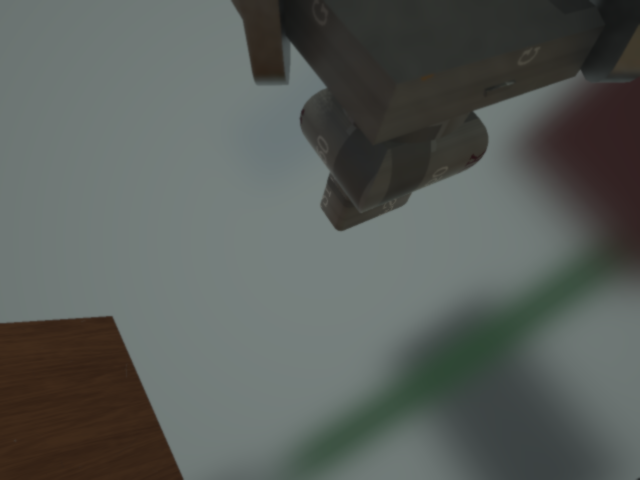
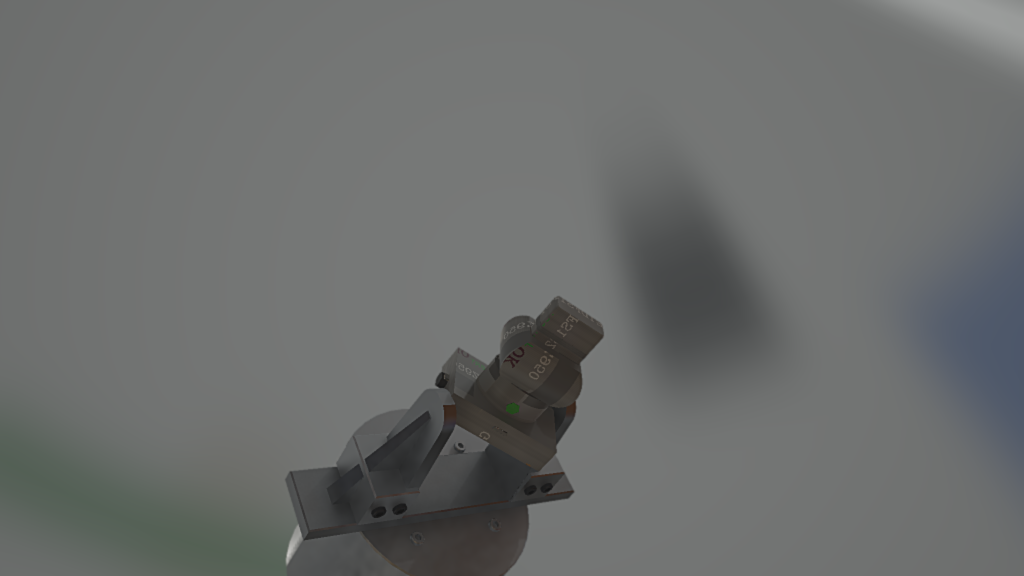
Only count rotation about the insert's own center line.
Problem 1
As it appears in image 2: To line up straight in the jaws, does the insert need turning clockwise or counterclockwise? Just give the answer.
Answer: Counterclockwise

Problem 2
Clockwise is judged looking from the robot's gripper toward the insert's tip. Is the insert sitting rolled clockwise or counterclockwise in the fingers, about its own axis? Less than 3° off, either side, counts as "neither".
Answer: Counterclockwise

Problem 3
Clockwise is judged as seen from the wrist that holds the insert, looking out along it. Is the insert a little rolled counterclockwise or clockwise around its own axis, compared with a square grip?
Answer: Counterclockwise

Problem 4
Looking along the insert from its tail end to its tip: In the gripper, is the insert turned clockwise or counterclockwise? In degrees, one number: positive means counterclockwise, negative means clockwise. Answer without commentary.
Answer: 32
